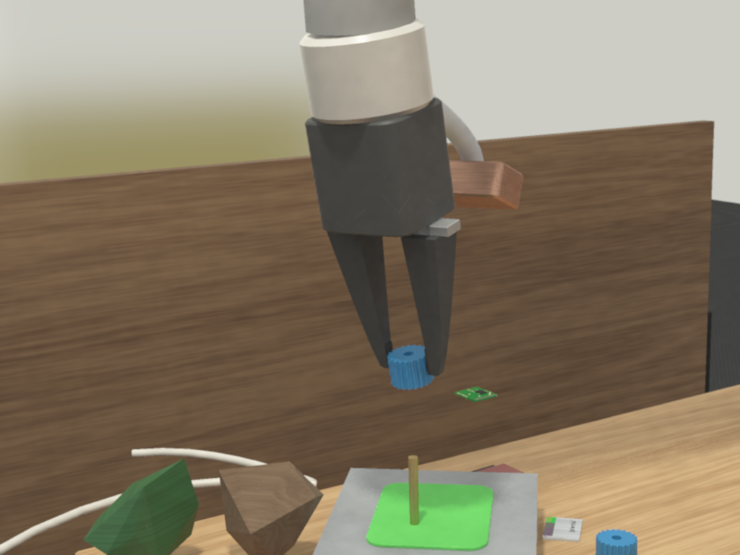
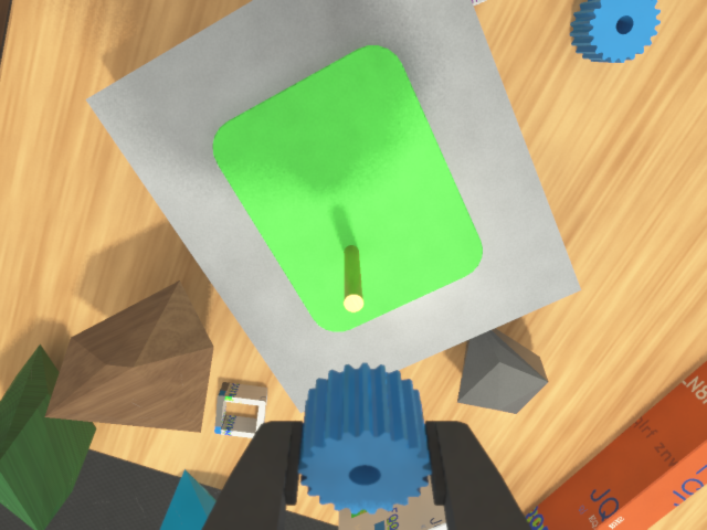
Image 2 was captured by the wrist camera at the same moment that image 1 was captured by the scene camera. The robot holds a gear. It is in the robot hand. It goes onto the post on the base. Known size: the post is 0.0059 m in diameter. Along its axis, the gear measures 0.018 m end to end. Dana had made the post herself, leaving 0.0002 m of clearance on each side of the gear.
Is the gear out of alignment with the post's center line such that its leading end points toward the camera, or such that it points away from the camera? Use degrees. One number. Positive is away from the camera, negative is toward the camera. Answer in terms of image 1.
8

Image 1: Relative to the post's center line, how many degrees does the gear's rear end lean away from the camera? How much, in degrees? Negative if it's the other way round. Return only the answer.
-8

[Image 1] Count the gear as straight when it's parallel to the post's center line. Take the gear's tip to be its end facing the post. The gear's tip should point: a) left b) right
a

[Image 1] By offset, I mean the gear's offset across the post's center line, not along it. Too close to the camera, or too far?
Too close.

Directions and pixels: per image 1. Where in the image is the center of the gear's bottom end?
(412, 380)

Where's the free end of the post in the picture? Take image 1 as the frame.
(413, 457)

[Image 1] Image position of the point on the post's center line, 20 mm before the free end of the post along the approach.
(412, 426)

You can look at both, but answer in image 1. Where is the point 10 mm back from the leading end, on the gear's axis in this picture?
(410, 365)

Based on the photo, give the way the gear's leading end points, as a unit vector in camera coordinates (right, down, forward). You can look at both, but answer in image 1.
[0.15, 0.93, 0.33]

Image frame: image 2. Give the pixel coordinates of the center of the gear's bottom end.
(363, 405)

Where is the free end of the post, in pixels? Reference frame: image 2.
(353, 303)

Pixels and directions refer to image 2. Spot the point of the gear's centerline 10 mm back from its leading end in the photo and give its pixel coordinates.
(364, 442)

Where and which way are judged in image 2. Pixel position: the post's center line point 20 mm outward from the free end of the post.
(355, 336)

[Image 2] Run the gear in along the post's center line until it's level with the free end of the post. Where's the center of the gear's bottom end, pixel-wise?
(357, 304)

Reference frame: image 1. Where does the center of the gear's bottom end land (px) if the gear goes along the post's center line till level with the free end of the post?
(414, 457)
